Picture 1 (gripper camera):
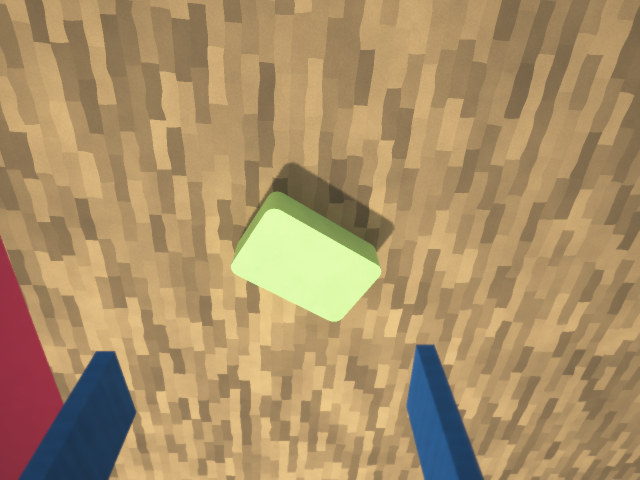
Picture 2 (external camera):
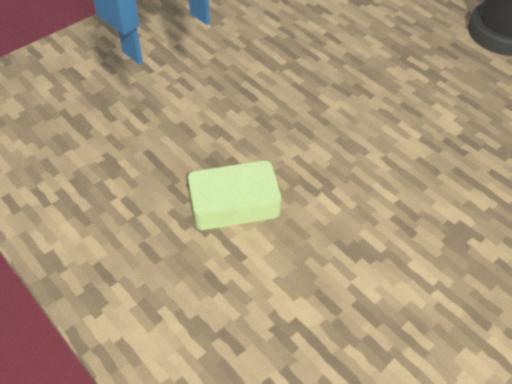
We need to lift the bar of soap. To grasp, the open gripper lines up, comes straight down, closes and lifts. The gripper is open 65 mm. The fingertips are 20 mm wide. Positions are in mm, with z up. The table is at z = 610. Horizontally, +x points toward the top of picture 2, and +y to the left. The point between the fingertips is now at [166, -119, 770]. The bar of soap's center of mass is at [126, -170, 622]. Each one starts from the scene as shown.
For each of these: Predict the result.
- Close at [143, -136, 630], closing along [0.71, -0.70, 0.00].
It slips out as the fingers close.
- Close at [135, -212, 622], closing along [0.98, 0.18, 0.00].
It's held firmly, and lifts cleanly.
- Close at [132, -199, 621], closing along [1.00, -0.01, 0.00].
It's held firmly, and lifts cleanly.
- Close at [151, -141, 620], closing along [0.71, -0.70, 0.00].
It slips out as the fingers close.
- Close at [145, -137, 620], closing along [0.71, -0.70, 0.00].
It slips out as the fingers close.
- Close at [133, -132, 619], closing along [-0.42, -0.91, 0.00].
A finger hits the bar of soap on the way in.
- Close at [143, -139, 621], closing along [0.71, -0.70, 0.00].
It slips out as the fingers close.
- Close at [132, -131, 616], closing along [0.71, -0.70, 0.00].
A finger hits the bar of soap on the way in.
